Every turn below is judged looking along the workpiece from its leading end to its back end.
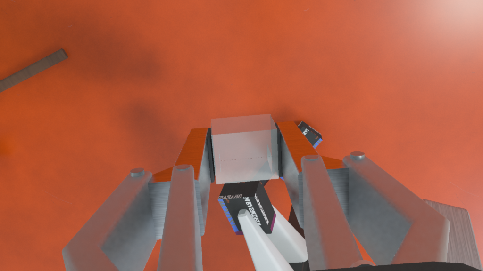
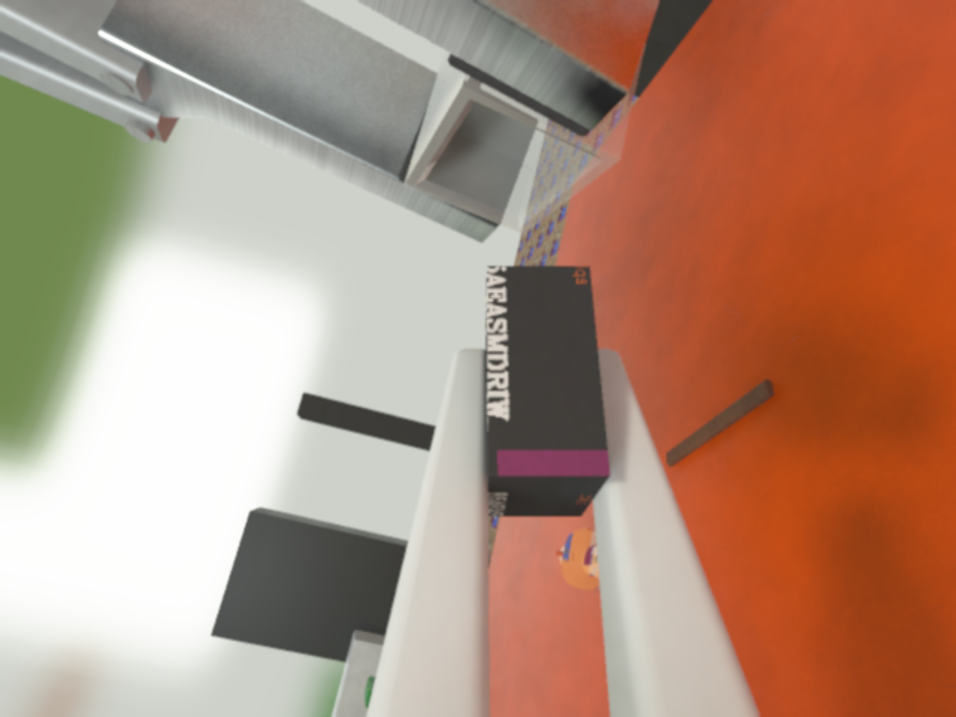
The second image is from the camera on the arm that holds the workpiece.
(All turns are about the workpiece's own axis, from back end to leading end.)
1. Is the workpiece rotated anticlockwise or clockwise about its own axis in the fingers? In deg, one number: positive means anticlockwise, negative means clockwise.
0
